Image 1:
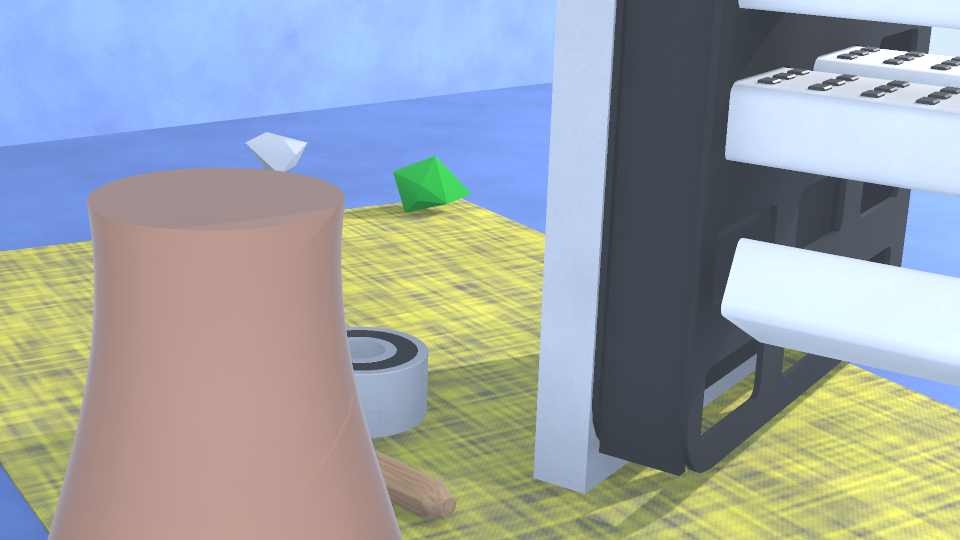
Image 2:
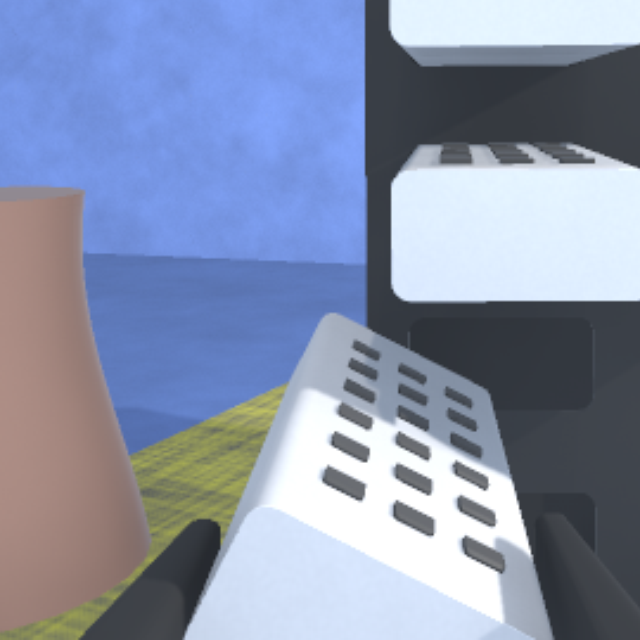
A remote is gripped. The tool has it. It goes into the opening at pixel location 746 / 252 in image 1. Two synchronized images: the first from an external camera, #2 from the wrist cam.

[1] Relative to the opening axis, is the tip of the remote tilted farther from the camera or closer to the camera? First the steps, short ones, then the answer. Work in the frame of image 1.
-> Tip at (751, 292)
30 mm back along its center line: (882, 318)
If it were straight, that would be at (881, 319)
The difference has a component of 1.6 px farther from the camera
At about 1.26 px/mm, that's 1.6 / 1.26 = 1.3 mm
Its rear end leans asin(1.3 / 30) = 2° that way, so its tip points closer to the camera
=> Closer
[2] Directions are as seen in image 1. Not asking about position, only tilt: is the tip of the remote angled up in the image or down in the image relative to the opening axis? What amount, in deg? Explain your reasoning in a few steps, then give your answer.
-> Tip at (751, 292)
30 mm back along its center line: (882, 318)
If it were straight, that would be at (881, 319)
The difference has a component of 0.8 px up in the image
At about 4.61 px/mm, that's 0.8 / 4.61 = 0.2 mm
Its rear end leans asin(0.2 / 30) = 0° that way
=> 0 degrees
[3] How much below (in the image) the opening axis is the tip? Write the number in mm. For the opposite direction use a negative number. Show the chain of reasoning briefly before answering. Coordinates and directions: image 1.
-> Tip at (751, 292), opening at (746, 252)
Gap along the axis ≈ 10.7 mm
Pushed straight in, it lands at (708, 282)
Its miss has a component of 37.4 px down in the image
Scale that way ≈ 4.21 px/mm
Offset = 37.4 / 4.21 = 8.9 mm
=> +8.9
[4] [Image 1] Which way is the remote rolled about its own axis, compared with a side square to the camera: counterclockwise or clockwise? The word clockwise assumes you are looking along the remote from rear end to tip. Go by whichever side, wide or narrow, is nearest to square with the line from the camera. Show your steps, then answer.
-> Across its tip, its midline runs from (741, 329) to (761, 254)
Square to the camera, that would run from (743, 330) to (759, 253)
So it's rolled about 9° clockwise
=> Clockwise
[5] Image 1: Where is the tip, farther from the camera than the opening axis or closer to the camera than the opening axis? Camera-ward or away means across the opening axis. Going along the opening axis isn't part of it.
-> Closer
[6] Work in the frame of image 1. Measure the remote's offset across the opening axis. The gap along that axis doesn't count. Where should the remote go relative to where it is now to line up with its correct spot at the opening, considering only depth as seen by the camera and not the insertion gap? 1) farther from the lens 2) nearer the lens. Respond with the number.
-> 1
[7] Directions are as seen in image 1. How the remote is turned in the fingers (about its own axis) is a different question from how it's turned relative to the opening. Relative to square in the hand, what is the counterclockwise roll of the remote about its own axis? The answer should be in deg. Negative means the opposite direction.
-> -28
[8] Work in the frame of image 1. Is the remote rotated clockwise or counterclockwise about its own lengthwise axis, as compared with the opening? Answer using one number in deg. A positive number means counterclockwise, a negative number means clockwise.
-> -28
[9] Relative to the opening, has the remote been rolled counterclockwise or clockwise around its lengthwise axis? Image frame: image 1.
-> Clockwise
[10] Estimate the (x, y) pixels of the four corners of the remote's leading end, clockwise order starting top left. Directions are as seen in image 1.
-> (739, 235), (781, 273), (762, 344), (718, 313)
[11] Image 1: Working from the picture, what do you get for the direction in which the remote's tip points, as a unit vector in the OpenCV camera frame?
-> [-0.86, -0.19, 0.48]
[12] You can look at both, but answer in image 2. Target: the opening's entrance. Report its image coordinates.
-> (501, 365)
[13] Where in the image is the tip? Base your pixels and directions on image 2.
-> (389, 393)
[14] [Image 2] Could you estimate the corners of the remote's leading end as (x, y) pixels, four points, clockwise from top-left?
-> (327, 307), (495, 393), (452, 478), (283, 392)
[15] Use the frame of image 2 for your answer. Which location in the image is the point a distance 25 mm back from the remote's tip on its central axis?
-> (386, 437)
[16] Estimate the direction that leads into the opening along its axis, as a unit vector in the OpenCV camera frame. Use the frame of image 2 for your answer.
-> [0.02, 0.03, 1.00]
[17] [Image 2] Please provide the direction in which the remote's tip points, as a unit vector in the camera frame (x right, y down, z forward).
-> [-0.03, 0.02, 1.00]
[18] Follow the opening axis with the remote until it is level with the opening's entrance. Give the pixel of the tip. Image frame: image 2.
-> (392, 377)
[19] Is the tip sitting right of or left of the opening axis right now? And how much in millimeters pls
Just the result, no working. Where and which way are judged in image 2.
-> 21.6 mm left
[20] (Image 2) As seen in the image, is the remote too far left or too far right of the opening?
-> Too far left
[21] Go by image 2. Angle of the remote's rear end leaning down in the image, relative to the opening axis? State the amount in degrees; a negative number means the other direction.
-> 0
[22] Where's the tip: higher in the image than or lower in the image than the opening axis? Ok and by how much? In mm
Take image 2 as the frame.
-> 2.6 mm lower
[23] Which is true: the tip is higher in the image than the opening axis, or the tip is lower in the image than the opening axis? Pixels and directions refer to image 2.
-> Lower
